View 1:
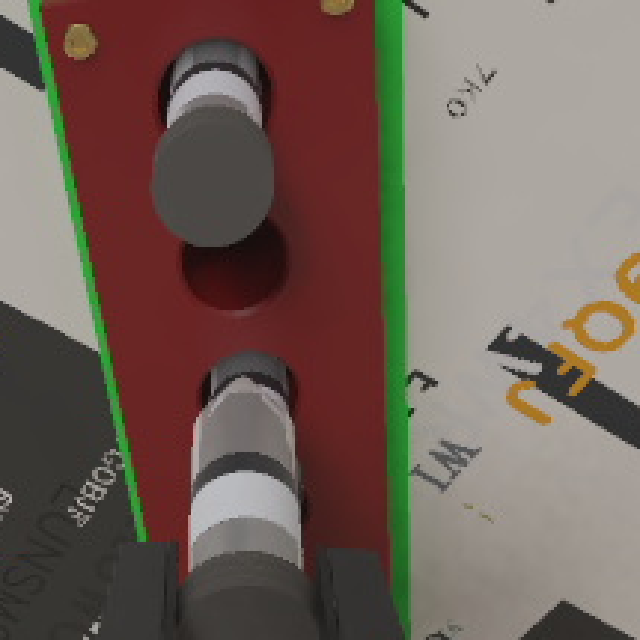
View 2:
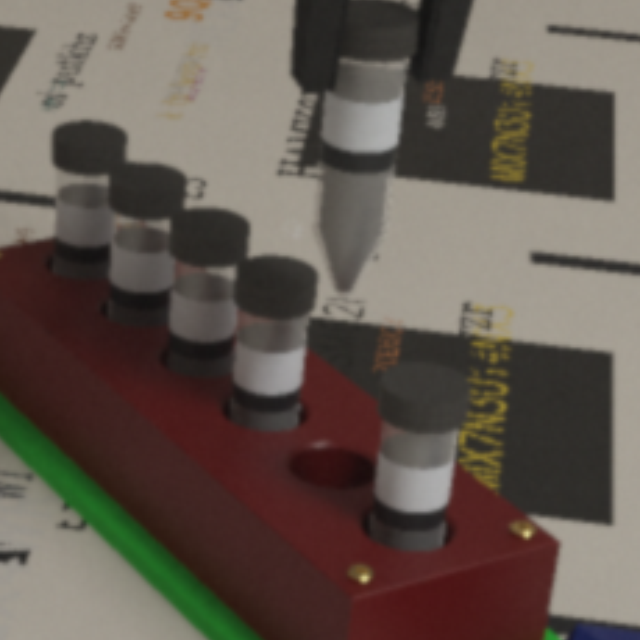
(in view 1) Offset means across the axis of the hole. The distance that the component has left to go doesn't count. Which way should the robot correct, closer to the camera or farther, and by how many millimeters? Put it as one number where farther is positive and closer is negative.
-1.0 mm

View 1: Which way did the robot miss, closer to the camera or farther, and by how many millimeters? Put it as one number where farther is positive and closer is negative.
+1.0 mm

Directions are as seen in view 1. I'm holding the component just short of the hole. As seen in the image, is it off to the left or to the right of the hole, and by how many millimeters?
To the right, 1.4 mm
